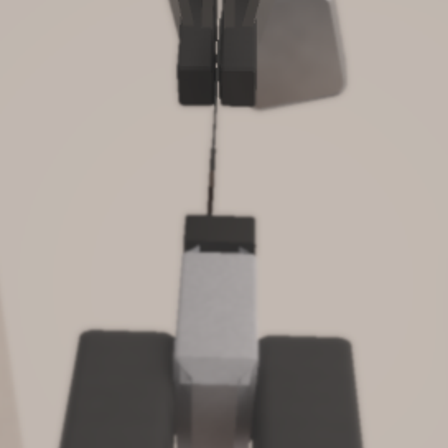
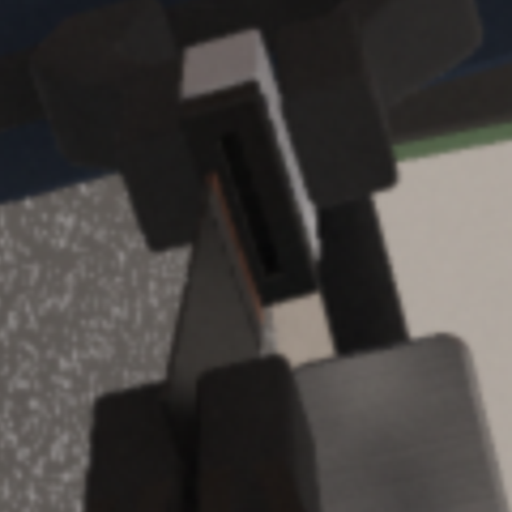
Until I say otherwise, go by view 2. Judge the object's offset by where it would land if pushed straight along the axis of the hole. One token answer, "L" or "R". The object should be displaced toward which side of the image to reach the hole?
R
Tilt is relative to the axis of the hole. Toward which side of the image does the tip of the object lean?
Right
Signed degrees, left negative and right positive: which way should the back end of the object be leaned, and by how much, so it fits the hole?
+2°
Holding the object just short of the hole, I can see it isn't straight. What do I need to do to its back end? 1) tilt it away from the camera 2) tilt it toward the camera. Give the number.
1
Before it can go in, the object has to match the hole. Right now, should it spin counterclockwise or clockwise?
clockwise
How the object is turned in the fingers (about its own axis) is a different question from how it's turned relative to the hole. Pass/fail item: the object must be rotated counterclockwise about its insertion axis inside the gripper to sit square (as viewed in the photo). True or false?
False
